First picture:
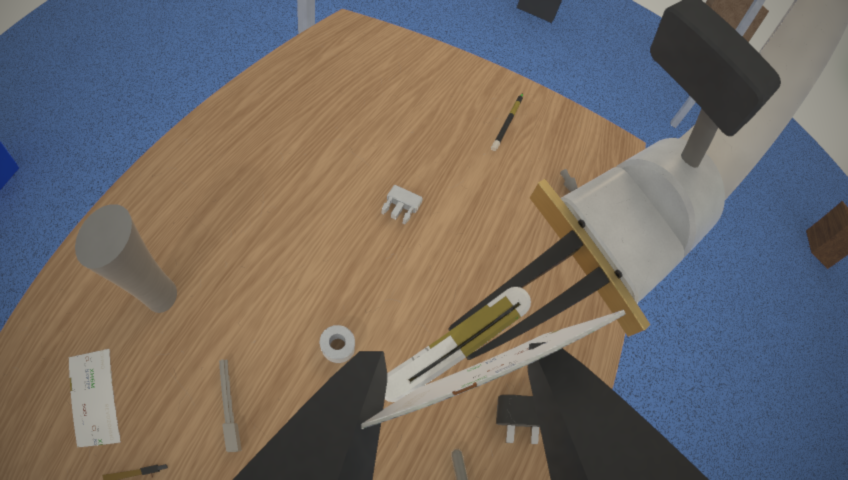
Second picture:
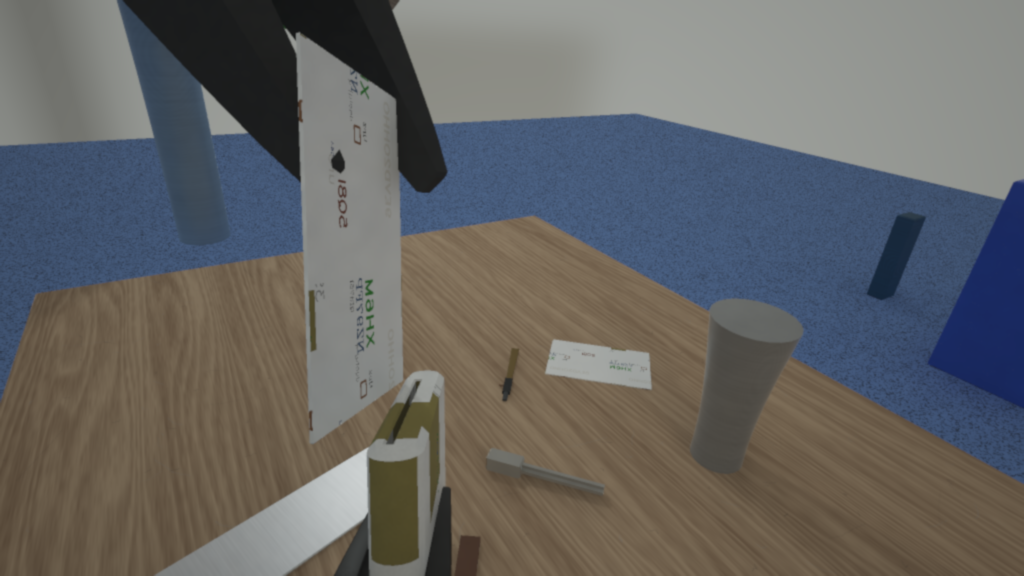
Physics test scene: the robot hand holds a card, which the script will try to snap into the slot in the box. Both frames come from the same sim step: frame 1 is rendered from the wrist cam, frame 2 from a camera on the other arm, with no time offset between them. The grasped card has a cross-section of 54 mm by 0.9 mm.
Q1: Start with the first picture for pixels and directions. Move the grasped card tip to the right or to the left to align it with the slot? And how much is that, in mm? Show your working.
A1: Leading end at (482, 363), slot at (465, 343)
Gap along the axis ≈ 0.2 mm
Pushed straight in, it lands at (482, 363)
Its miss has a component of 17.0 px to the right
Scale that way ≈ 2.51 px/mm
Offset = 17.0 / 2.51 = 6.8 mm
So: Left, 6.8 mm
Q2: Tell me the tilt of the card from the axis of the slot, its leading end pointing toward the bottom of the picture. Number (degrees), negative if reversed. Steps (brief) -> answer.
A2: Leading end at (482, 363)
50 mm back along its center line: (486, 368)
If it were straight, that would be at (486, 368)
The difference has a component of 0.0 px toward the top of the picture
At about 3.67 px/mm, that's 0.0 / 3.67 = 0.0 mm
Its rear end leans asin(0.0 / 50) = 0° that way
So: 0
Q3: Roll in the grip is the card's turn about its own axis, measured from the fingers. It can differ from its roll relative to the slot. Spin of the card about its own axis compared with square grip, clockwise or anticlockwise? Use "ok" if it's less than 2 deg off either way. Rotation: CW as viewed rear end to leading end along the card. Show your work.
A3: Across its leading end, its midline runs from (422, 387) to (540, 336)
Square in the fingers, that would run from (418, 366) to (545, 357)
So it's rolled about 20° anticlockwise
So: Anticlockwise
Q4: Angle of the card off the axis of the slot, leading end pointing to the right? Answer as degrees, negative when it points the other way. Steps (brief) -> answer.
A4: Leading end at (482, 363)
50 mm back along its center line: (486, 368)
If it were straight, that would be at (486, 368)
The difference has a component of 0.0 px to the left
At about 3.74 px/mm, that's 0.0 / 3.74 = 0.0 mm
Its rear end leans asin(0.0 / 50) = 0° that way
So: 0
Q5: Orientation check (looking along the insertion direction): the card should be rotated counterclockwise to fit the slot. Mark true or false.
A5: True
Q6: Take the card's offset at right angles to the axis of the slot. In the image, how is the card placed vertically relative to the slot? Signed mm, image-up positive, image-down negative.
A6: -8.3 mm
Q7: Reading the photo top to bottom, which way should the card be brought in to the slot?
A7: Toward the top
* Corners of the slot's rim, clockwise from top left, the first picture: (409, 378), (517, 302), (519, 305), (411, 381)
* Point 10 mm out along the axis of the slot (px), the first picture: (464, 342)
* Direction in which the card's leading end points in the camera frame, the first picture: [0.14, 0.30, 0.94]
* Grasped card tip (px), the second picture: (365, 406)
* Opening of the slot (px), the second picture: (406, 405)
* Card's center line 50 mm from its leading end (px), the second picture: (360, 217)
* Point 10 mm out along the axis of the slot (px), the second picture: (405, 368)
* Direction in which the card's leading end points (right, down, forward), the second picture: [0.00, 1.00, 0.09]
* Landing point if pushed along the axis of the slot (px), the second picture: (365, 407)
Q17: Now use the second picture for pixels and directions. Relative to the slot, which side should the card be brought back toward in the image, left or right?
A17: Right
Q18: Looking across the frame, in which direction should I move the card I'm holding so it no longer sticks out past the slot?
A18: To the right.
